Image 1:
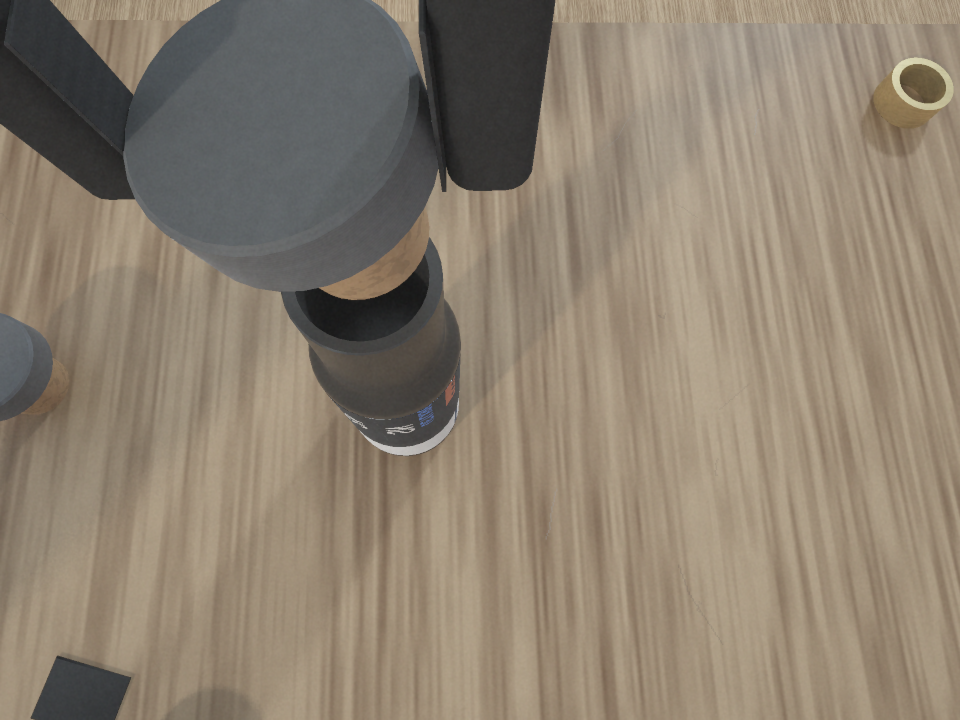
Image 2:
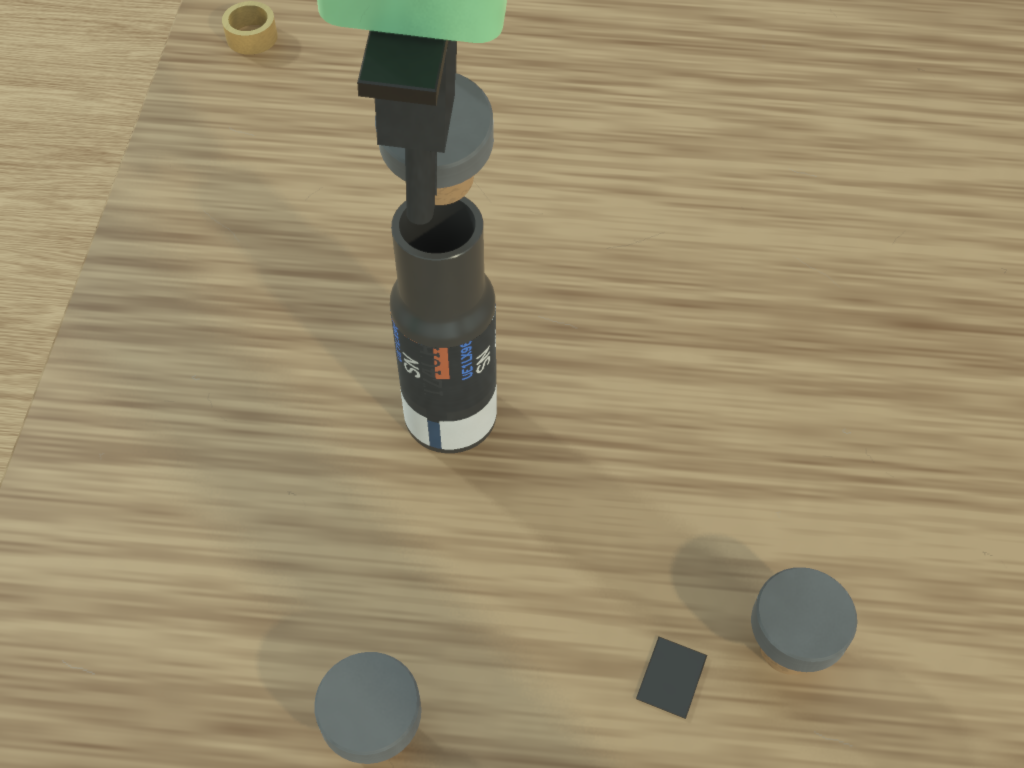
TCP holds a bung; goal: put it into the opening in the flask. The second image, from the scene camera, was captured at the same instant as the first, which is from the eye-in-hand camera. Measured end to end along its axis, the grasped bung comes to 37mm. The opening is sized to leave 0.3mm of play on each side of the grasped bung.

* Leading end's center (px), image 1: x=363, y=235
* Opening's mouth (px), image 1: x=361, y=277
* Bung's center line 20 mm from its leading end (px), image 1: x=318, y=178
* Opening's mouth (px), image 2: x=437, y=223
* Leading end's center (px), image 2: x=440, y=175
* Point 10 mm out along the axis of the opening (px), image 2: x=436, y=206
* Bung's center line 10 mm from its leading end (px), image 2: x=438, y=160
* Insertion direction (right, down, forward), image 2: [-0.01, 0.55, 0.84]
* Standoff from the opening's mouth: 23 mm
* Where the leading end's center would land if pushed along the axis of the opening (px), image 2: x=443, y=217
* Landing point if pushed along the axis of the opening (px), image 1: x=377, y=284
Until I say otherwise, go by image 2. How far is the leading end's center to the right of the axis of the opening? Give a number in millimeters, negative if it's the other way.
2
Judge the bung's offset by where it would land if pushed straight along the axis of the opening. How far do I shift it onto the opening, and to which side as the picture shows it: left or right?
2 mm to the left
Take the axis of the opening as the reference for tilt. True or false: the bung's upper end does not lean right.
true
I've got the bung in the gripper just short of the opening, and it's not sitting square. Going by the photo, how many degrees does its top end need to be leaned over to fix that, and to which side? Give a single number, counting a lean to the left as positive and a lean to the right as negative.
-2°
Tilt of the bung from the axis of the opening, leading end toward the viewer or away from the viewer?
Away
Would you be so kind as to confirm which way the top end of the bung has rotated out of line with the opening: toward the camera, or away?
Toward
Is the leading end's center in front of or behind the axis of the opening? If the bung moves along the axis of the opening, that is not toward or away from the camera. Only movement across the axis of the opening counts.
Behind
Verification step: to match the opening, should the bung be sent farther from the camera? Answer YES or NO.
NO
